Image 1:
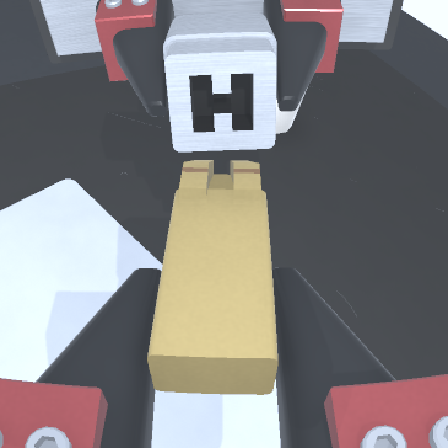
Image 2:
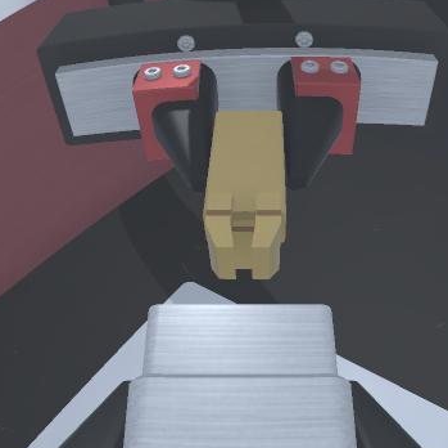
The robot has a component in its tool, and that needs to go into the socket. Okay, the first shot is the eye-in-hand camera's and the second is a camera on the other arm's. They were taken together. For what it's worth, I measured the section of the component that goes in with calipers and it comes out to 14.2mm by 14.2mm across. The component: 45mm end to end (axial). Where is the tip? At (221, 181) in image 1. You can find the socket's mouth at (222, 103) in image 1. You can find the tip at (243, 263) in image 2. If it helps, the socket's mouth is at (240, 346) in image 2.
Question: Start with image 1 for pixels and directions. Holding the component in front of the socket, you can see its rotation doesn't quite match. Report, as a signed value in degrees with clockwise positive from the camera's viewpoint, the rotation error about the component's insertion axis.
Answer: +2.4 degrees
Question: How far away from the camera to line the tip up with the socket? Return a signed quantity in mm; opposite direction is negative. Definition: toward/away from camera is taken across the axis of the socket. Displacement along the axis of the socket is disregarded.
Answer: -7.7
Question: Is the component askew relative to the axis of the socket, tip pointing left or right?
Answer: Right
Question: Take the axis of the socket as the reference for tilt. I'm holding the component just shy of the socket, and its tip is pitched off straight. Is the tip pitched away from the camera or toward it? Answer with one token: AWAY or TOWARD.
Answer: TOWARD
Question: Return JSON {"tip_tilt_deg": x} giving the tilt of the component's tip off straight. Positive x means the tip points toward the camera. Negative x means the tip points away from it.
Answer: {"tip_tilt_deg": 1.9}
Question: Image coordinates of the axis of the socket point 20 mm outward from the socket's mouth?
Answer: (223, 144)
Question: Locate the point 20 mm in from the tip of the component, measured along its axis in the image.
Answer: (218, 249)
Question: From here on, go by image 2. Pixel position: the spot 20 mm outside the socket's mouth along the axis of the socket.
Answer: (240, 245)
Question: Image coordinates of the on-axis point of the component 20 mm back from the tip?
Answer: (246, 191)
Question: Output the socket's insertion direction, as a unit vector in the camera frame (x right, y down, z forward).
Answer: [0.00, 0.85, -0.52]
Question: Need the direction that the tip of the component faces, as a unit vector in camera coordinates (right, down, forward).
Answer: [-0.04, 0.84, -0.55]
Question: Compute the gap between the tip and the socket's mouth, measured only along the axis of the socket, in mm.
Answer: 21.5
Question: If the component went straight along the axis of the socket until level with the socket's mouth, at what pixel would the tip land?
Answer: (243, 366)
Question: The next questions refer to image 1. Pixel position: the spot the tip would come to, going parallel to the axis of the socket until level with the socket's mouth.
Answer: (220, 132)
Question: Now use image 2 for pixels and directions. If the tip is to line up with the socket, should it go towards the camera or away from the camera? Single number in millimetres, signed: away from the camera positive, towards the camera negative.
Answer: -7.7
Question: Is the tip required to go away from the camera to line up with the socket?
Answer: No
